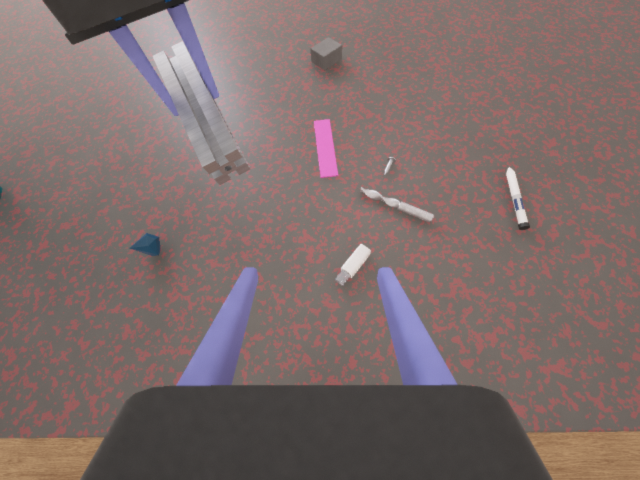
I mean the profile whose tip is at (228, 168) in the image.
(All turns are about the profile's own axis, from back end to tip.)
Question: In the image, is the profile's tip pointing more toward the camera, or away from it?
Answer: Toward
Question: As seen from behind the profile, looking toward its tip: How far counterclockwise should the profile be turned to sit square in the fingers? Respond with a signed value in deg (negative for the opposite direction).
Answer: 6
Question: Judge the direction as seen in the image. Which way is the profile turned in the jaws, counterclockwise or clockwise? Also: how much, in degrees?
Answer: 6° counterclockwise
